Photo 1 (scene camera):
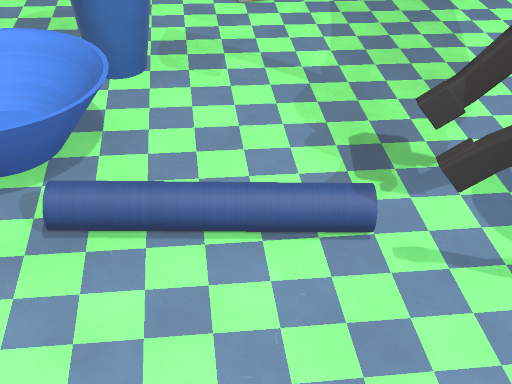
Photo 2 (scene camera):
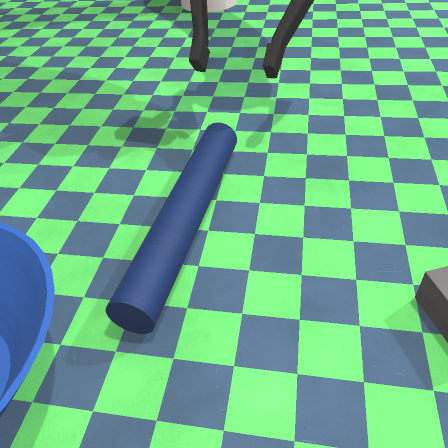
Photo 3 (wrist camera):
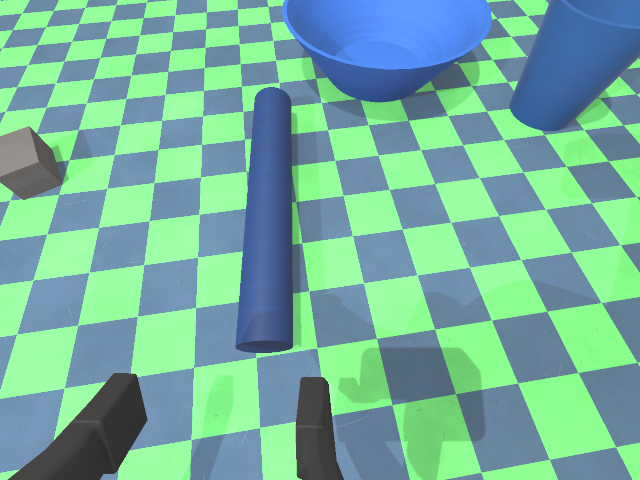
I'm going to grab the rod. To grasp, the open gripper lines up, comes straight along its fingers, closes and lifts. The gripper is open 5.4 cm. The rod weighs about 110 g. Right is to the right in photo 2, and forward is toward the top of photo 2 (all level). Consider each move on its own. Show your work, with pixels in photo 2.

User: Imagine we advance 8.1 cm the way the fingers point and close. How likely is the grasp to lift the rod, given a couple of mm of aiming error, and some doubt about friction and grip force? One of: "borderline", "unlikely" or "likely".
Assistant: Open fingertips: [180, 159] and [243, 169]
Their height above the table: 1.1 cm
Way in: clear.
The fingers overlap it by 3.8 cm from their tips.
Width at the pads: 2.9 cm
Once gripped, the pads press on it head-on.
Weight: about 110 g
Center of mass: [185, 208]
The pads can hold that.
Answer: likely

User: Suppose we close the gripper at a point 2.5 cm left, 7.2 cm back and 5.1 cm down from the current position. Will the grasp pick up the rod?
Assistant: Open fingertips: [173, 168] and [237, 178]
Their height above the table: 1.2 cm
Way in: clear.
The fingers overlap it by 3.7 cm from their tips.
Width at the pads: 2.9 cm
Once gripped, the pads press on it head-on.
Weight: about 110 g
Center of mass: [185, 208]
The pads can hold that.
Answer: Yes

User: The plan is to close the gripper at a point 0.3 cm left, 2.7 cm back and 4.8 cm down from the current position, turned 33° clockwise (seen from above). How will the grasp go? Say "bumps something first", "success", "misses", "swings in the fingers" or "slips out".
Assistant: Open fingertips: [213, 125] and [252, 150]
Their height above the table: 1.6 cm
Way in: clear.
The fingers overlap it by 0.6 cm from their tips.
They meet a corner or a slope.
That's too steep for friction to hold.
Answer: slips out

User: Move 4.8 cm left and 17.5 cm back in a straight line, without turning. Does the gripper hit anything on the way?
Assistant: Path of the gripper's tip: [232, 69] to [146, 216]
Height above the table: 6.3 cm to 6.3 cm
Nothing is in the way.
Answer: No

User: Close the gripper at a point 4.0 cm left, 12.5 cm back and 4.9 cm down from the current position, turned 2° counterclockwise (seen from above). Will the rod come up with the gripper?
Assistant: Open fingertips: [145, 212] and [217, 225]
Their height above the table: 1.5 cm
Way in: clear.
The fingers overlap it by 3.3 cm from their tips.
Width at the pads: 2.8 cm
Once gripped, the pads press on it head-on.
Weight: about 110 g
Center of mass: [185, 208]
The pads can hold that.
Answer: Yes.

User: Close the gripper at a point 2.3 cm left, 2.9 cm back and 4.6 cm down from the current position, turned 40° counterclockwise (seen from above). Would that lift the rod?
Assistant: Open fingertips: [178, 145] and [238, 130]
Their height above the table: 1.8 cm
Way in: clear.
The fingers overlap it by 1.0 cm from their tips.
They meet a corner or a slope.
That's too steep for friction to hold.
Answer: No.

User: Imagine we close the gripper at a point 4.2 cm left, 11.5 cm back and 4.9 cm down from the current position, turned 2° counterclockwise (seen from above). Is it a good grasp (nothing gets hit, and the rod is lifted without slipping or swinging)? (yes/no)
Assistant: Open fingertips: [144, 203] and [214, 215]
Their height above the table: 1.4 cm
Way in: clear.
The fingers overlap it by 3.4 cm from their tips.
Width at the pads: 2.8 cm
Once gripped, the pads press on it head-on.
Weight: about 110 g
Center of mass: [185, 208]
The pads can hold that.
Answer: yes

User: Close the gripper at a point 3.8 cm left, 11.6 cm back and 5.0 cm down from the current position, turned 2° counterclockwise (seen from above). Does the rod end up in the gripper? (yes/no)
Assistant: Open fingertips: [149, 205] and [220, 217]
Their height above the table: 1.4 cm
Way in: clear.
The fingers overlap it by 3.5 cm from their tips.
Width at the pads: 2.9 cm
Once gripped, the pads press on it head-on.
Weight: about 110 g
Center of mass: [185, 208]
The pads can hold that.
Answer: yes
